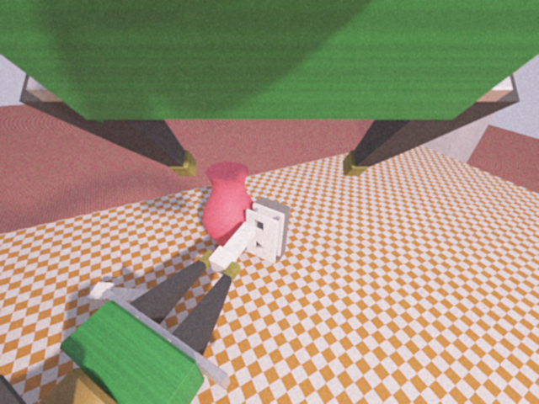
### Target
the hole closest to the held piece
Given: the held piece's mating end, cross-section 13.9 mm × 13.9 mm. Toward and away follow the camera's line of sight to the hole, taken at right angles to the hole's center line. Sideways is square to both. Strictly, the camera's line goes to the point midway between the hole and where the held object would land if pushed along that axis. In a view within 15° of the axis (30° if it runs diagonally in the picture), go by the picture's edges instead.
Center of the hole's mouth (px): (258, 225)
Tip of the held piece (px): (250, 227)
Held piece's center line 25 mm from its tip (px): (238, 243)
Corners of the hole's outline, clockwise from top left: (253, 218), (263, 223), (263, 232), (252, 227)
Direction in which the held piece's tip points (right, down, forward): [0.49, -0.60, 0.63]
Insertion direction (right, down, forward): [0.48, -0.50, 0.72]
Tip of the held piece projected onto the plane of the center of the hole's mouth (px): (254, 223)
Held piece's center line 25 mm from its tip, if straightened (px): (238, 241)
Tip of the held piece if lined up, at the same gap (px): (254, 229)
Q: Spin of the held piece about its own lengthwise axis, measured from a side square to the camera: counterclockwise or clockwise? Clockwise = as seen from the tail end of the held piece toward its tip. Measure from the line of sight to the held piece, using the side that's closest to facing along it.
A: Counterclockwise
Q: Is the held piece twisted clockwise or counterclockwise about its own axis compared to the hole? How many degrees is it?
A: Can't tell exactly from this view: probably between 4° clockwise and 27° counterclockwise. I'd look again from closer, or from another side.
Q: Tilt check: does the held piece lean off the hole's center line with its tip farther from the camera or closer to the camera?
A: Closer
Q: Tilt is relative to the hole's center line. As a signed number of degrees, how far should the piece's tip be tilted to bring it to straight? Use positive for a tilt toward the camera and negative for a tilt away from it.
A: -7°
